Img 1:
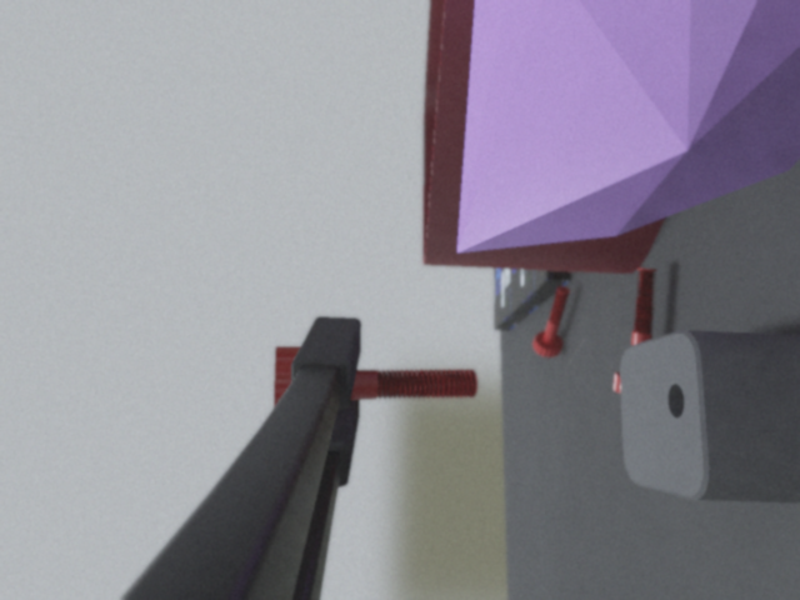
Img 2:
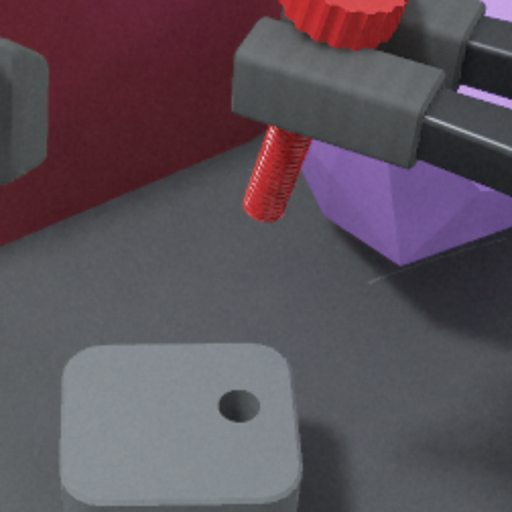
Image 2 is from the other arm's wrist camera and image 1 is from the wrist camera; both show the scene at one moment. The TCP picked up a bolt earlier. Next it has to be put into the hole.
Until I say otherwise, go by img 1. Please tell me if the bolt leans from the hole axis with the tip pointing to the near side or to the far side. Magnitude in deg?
11 degrees to the far side
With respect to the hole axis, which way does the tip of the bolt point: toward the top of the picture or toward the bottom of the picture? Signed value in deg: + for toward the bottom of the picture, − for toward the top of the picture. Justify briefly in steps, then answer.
Tip at [473, 383]
30 mm back along its center line: [322, 384]
If it were straight, that would be at [323, 377]
The difference has a component of 7.2 px toward the bottom of the picture
At about 5.22 px/mm, that's 7.2 / 5.22 = 1.4 mm
Its rear end leans asin(1.4 / 30) = 3° that way, so its tip points toward the top of the picture
Answer: -3
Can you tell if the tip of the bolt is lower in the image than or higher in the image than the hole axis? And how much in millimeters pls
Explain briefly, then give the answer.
Tip at [473, 383], hole at [675, 400]
Gap along the axis ≈ 41.5 mm
Pushed straight in, it lands at [678, 390]
Its miss has a component of 10.1 px toward the top of the picture
Scale that way ≈ 5.01 px/mm
Offset = 10.1 / 5.01 = 2.0 mm
Answer: 2.0 mm higher
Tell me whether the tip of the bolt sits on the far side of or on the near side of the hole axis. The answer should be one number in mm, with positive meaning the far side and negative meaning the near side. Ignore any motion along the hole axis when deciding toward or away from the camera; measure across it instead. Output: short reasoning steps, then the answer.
Img 1: tip at [473, 383], hole at [675, 400]
Img 2: tip at [263, 207], hole at [239, 406]
Let g be the gap along the axis, d the offset away from img 1's camera, and s the offset downward in img 1
s ≈ -2.0 mm
In img 1 it looks 36.7 mm out along the axis: 0.9 g + 0.44 d = 36.7
In img 2 it looks 1.1 mm across the axis (right is positive): -1.0 d + 0.06 s = 1.1
Solving: g = 41.4 mm, d = -1.2 mm
Answer: -1.2
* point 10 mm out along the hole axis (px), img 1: [627, 399]
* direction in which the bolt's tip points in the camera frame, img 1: [0.97, 0.02, 0.22]
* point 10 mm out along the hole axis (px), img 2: [242, 366]
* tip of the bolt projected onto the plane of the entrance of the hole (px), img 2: [246, 396]
